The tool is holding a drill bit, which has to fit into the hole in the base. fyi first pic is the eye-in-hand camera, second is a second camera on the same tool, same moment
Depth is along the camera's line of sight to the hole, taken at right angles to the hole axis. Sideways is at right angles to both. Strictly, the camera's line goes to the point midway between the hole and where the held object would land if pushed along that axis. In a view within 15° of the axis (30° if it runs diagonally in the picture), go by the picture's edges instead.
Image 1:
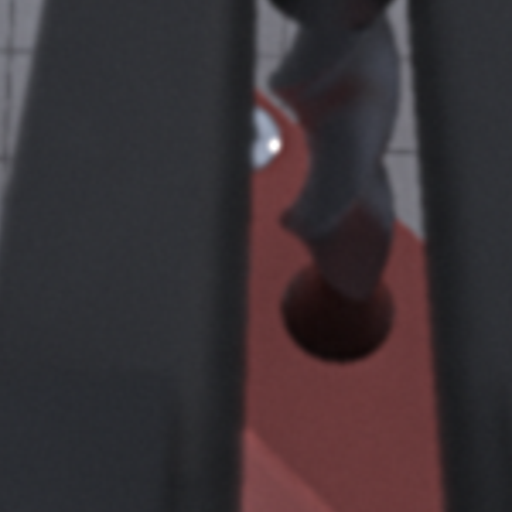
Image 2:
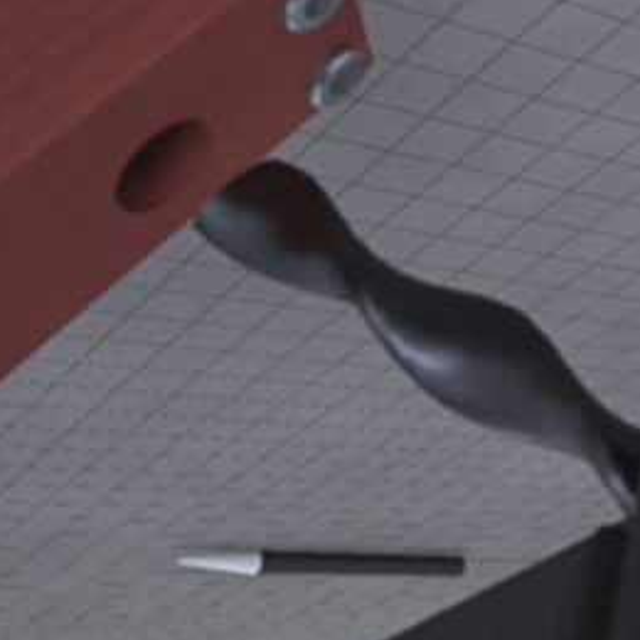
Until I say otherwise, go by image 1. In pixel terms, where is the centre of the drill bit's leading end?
(337, 254)
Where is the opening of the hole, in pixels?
(338, 309)
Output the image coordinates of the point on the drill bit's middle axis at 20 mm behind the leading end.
(335, 156)
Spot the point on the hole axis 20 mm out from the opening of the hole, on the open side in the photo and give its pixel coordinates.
(365, 213)
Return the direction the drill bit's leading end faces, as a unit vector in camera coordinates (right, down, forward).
[-0.01, 0.51, 0.86]
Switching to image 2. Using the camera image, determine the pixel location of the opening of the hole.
(166, 166)
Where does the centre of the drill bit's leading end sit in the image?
(237, 193)
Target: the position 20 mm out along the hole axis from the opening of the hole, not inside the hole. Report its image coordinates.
(328, 301)
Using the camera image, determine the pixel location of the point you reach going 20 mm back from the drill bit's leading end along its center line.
(407, 307)
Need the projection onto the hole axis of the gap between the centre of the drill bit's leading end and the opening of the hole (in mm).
6
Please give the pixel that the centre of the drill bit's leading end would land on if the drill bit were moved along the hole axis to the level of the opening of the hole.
(192, 156)
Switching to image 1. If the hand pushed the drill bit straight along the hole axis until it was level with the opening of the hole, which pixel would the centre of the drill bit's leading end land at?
(330, 280)
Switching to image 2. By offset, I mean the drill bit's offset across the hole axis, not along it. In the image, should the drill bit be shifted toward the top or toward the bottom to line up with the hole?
Toward the bottom
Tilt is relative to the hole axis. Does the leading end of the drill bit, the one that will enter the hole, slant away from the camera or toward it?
away
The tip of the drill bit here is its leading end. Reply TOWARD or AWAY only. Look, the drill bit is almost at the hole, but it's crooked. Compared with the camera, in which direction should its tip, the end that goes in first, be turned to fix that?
TOWARD
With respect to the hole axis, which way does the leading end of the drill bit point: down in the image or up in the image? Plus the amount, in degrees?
4.5 degrees down
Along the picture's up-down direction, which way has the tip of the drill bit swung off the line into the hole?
Downward
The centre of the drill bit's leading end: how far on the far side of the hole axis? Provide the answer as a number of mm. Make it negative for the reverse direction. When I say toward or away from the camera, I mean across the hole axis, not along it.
2
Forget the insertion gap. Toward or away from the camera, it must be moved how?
Toward the camera
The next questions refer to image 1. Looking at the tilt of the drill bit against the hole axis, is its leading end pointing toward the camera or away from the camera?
Away
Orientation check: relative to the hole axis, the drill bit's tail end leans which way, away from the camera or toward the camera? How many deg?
3.4 degrees toward
